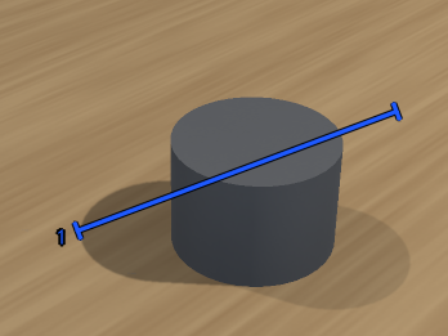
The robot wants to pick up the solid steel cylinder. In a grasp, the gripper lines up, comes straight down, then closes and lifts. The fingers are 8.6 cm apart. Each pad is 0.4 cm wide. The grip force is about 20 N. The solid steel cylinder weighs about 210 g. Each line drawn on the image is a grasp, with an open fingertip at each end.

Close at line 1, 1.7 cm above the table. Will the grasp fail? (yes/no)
no
